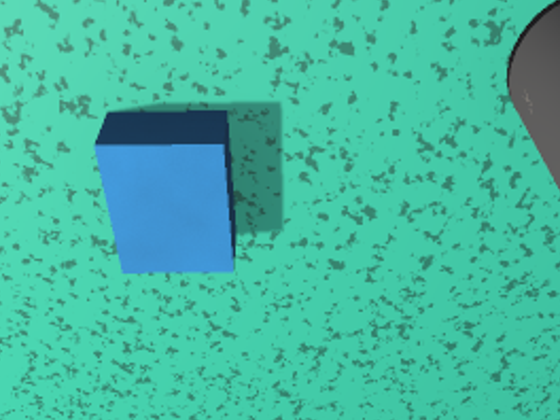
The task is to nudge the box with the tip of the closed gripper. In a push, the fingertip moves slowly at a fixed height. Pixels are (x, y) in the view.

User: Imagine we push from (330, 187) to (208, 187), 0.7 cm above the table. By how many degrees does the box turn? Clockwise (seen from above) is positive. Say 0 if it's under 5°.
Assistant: 0
